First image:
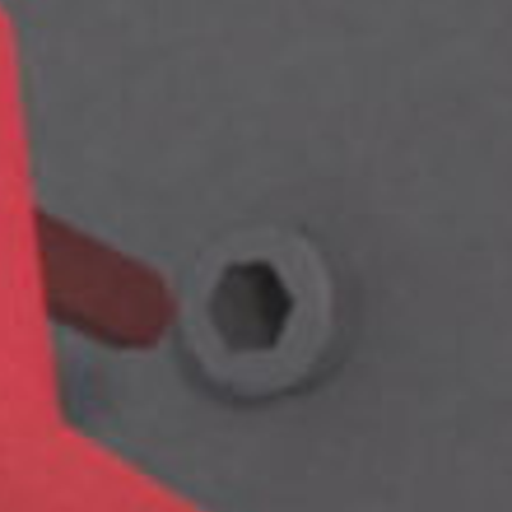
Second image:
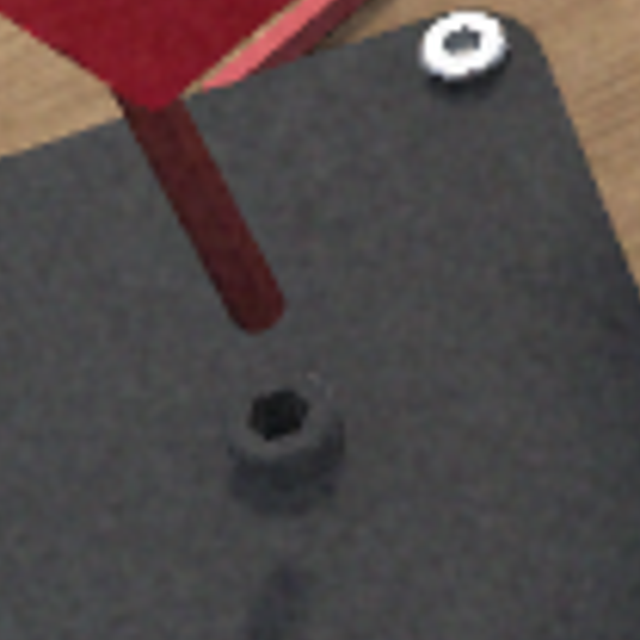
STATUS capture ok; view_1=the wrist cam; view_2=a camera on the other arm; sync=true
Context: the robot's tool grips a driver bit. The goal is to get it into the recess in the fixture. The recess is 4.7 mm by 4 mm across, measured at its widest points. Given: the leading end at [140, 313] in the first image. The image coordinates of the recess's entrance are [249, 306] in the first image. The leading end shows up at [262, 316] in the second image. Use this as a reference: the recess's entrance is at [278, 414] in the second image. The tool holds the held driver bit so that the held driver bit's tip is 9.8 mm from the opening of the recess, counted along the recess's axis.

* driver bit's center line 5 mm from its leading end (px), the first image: [80, 282]
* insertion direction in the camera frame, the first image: [0.67, 0.13, 0.73]
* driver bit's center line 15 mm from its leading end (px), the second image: [175, 151]
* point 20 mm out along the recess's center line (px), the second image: [210, 219]
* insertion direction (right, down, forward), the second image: [0.25, 0.66, 0.71]
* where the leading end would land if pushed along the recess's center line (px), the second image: [293, 409]
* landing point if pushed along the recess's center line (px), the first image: [260, 327]

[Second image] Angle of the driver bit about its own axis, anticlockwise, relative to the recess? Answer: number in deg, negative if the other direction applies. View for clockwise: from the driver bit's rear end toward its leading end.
-1.7

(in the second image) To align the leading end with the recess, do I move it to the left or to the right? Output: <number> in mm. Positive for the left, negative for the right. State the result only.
1.1

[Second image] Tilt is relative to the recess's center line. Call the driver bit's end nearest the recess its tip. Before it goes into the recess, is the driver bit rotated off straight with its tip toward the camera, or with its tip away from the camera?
It's rotated with its tip toward the camera.

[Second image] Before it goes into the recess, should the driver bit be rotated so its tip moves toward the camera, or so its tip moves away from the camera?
It should be rotated so its tip moves away from the camera.
